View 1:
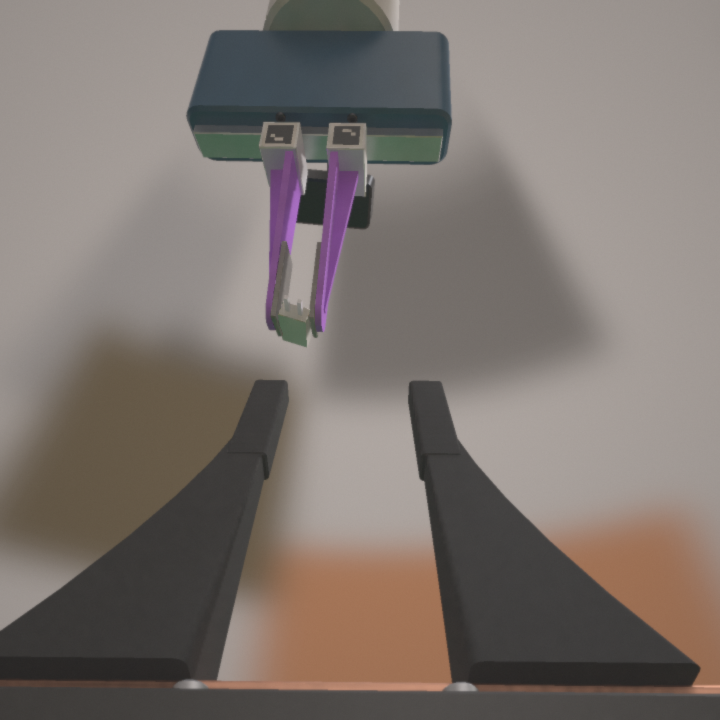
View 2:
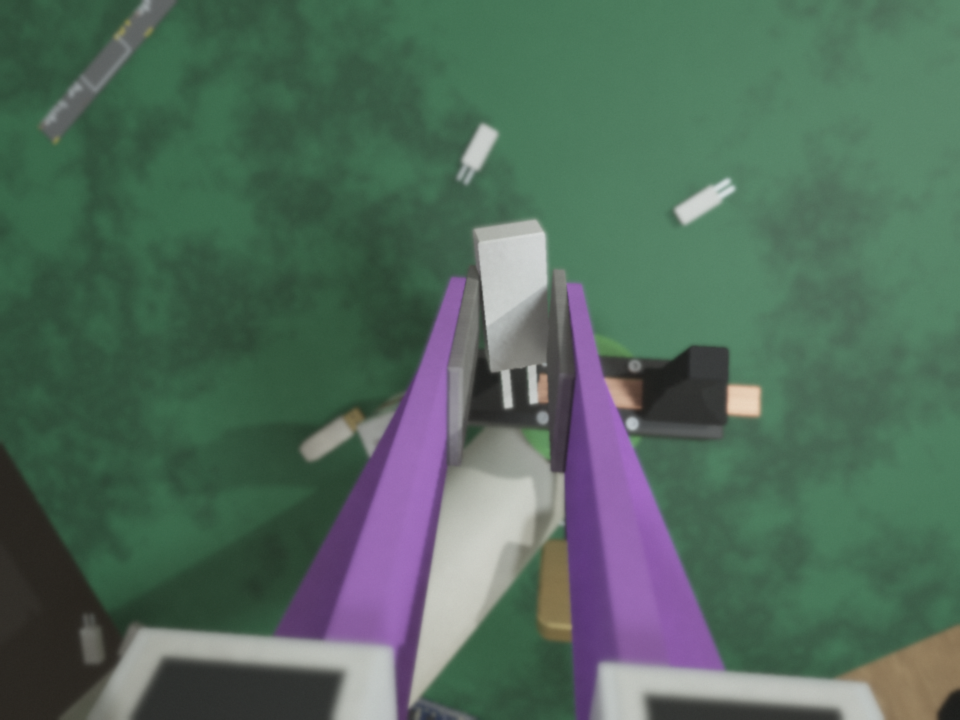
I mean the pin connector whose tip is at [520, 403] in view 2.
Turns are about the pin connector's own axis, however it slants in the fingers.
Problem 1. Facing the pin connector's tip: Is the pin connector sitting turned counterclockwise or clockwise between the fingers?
Clockwise
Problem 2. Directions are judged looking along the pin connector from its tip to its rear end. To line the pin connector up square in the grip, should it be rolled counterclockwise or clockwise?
Counterclockwise
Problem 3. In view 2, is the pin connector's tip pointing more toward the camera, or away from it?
Away
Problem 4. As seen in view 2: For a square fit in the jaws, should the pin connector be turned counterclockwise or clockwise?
Clockwise
